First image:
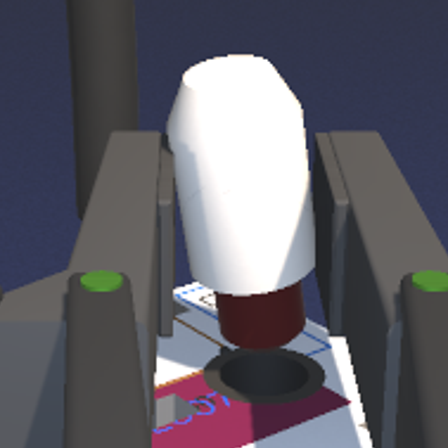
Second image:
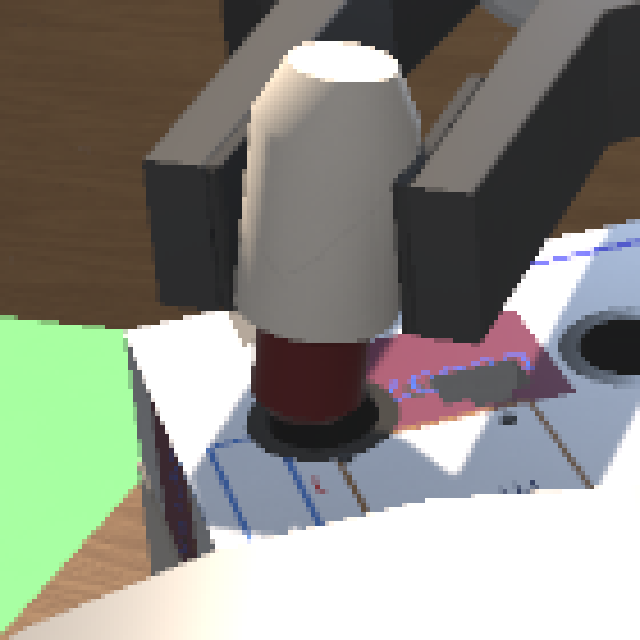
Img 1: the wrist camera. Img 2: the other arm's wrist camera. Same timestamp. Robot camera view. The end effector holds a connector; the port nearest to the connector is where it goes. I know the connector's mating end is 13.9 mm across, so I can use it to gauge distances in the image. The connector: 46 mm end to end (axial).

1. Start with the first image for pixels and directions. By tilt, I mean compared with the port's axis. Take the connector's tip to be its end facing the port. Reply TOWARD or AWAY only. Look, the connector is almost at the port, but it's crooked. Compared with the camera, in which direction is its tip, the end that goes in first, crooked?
AWAY
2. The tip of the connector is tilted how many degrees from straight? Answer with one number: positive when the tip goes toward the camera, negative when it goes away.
-7°
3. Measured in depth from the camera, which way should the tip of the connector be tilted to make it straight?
Toward the camera
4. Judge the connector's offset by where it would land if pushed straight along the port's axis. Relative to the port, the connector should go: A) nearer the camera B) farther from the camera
A
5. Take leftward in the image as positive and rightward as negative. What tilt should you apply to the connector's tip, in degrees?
8°
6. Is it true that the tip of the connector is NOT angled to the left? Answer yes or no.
yes
